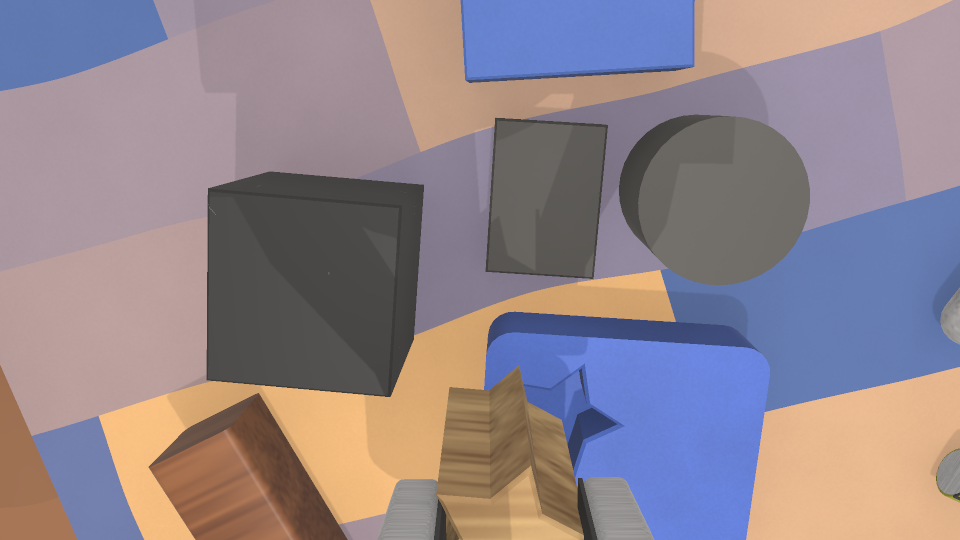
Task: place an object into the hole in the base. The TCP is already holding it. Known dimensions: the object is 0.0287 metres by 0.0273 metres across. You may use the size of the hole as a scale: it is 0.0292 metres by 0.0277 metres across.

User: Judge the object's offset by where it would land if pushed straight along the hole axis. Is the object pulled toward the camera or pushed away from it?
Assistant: pulled

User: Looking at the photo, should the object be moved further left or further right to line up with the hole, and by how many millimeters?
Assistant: Further right, 14.8 mm

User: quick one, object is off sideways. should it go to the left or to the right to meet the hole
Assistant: to the right

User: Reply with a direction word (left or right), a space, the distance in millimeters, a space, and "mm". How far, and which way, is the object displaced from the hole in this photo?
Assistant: left 14.8 mm

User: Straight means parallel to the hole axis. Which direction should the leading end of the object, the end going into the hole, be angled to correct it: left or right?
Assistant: right

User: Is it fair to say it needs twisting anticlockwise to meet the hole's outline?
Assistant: No

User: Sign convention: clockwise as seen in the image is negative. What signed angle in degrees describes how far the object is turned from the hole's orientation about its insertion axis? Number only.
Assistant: 4

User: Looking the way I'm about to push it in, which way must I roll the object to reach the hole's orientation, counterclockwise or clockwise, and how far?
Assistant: Clockwise, 4°.
